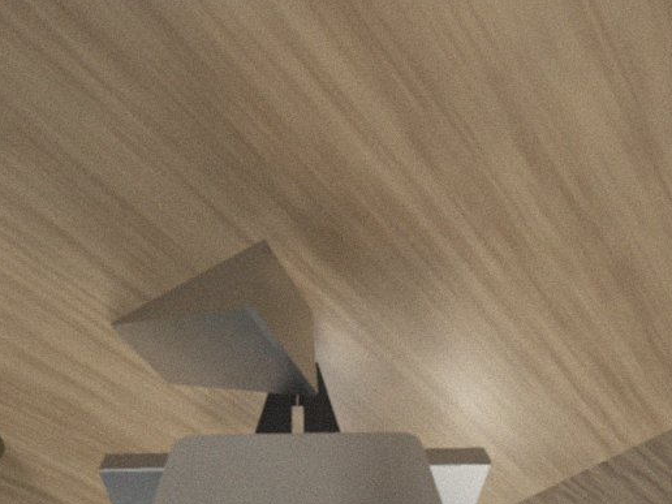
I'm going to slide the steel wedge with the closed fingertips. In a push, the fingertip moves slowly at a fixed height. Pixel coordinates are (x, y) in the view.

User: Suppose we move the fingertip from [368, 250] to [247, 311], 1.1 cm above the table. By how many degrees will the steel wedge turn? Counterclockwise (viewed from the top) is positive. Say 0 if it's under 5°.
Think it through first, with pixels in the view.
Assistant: In the view, it goes mostly left.
The center of mass is at [228, 327]. Projected to the push's height, it's at [230, 319].
The push's line passes through the center of mass.
Pushing left, through the center of mass, slides it with almost no turn.
Answer: 0
